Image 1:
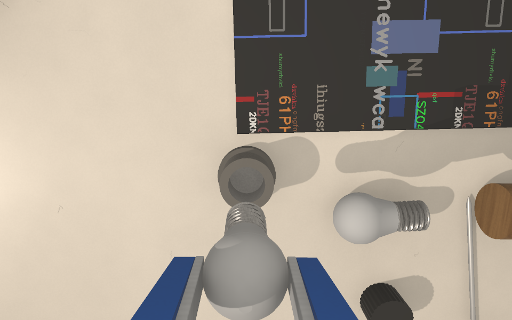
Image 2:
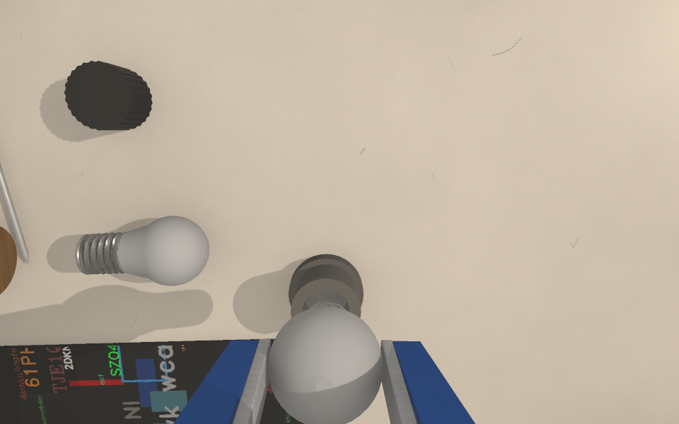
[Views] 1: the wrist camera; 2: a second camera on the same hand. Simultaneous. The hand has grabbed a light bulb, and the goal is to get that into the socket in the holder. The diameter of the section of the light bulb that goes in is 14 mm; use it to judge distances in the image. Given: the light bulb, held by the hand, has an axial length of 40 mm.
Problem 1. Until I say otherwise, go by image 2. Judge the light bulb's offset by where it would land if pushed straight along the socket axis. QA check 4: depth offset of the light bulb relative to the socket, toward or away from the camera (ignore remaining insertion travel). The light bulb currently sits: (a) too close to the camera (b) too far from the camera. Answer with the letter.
a
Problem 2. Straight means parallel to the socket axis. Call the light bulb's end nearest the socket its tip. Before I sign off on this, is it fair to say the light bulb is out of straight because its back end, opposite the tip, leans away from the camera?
No
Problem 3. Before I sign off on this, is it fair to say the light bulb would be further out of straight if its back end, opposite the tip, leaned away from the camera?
No
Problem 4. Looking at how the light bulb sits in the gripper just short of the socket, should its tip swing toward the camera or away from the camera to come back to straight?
Its tip should swing 10° toward the camera.
